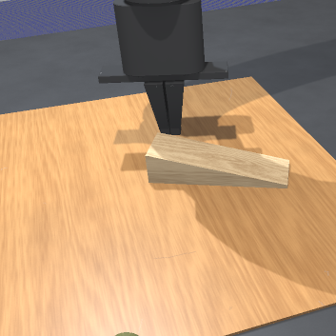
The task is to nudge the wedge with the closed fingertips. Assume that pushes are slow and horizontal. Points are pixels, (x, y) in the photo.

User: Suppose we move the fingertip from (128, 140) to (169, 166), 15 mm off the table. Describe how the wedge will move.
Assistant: It slides, and turns counterclockwise by about 20° (seen from above).
